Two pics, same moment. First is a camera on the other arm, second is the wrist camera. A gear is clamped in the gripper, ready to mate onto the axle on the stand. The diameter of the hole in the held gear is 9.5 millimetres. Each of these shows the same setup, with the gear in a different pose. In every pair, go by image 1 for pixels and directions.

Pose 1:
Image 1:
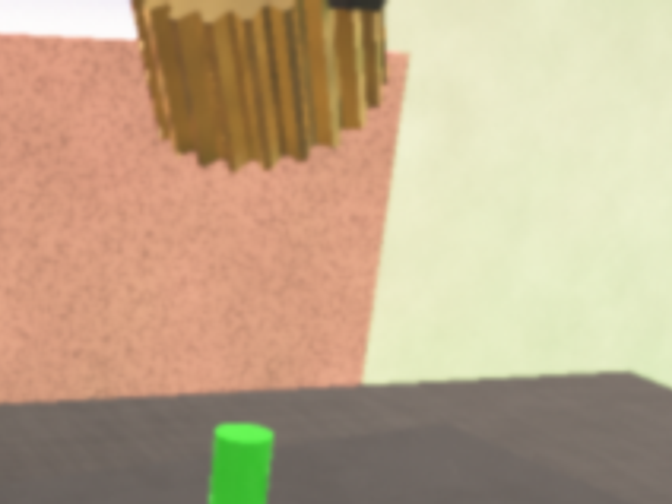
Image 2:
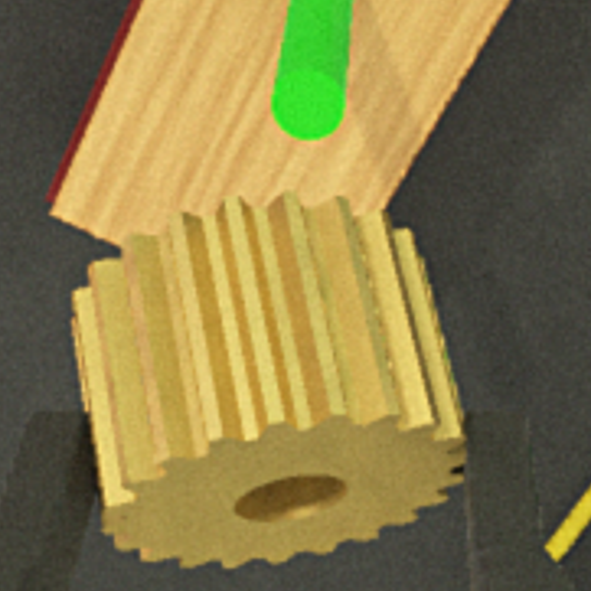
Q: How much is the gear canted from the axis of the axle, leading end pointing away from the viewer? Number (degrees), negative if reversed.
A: 30

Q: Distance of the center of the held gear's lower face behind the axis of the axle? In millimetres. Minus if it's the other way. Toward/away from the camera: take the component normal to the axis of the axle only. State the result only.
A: 2.7

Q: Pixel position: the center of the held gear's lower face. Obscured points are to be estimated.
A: (269, 94)

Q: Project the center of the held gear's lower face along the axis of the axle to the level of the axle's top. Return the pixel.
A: (237, 427)

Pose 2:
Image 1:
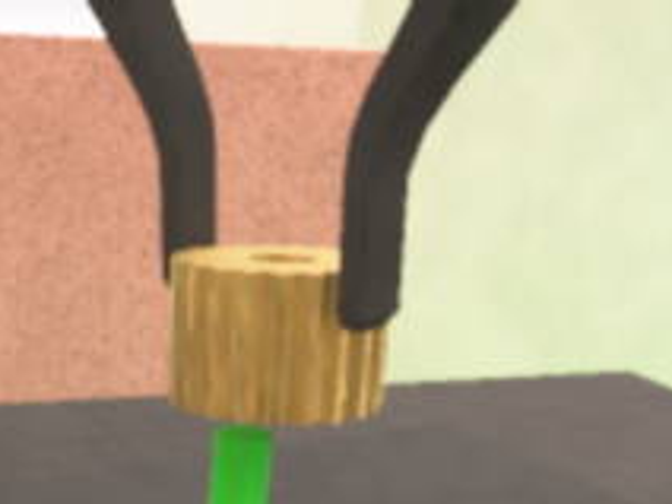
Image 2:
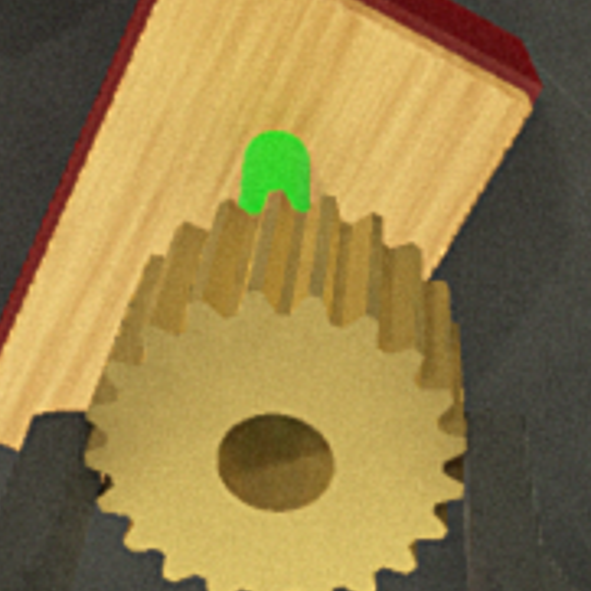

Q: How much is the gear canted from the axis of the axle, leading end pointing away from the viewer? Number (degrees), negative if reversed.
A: -3

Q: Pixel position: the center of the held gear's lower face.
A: (274, 400)

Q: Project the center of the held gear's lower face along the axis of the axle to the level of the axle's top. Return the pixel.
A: (270, 435)

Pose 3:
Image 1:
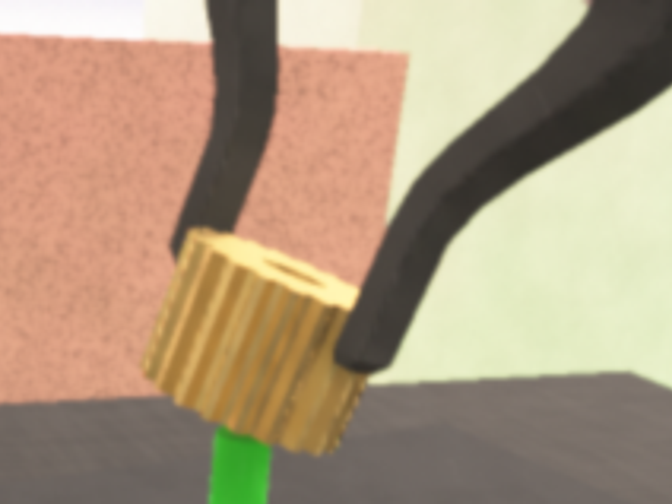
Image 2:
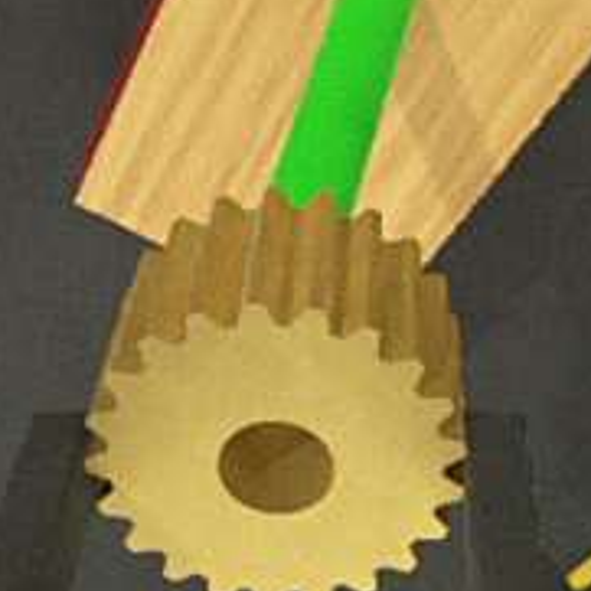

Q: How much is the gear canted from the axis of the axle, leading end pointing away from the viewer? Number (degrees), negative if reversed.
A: -3

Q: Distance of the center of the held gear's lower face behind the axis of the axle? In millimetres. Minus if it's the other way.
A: -3.0

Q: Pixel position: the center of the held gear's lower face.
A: (238, 406)

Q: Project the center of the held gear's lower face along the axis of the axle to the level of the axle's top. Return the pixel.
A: (235, 438)

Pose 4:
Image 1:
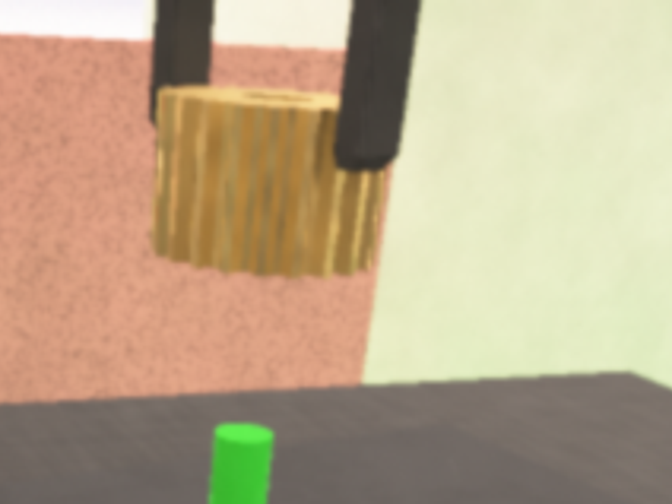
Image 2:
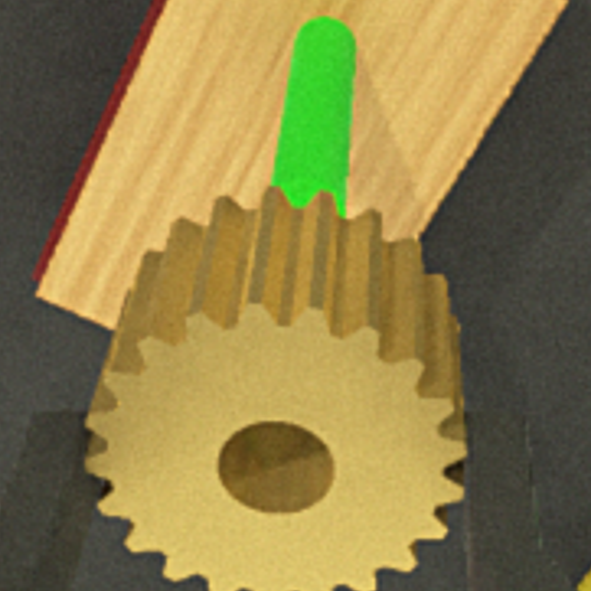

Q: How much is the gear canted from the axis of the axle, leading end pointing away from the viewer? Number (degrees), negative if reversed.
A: 0

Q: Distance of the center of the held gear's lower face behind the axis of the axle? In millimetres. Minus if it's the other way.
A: 0.0

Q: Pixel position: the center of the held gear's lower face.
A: (261, 255)

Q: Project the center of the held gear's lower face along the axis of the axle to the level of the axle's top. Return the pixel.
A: (244, 433)
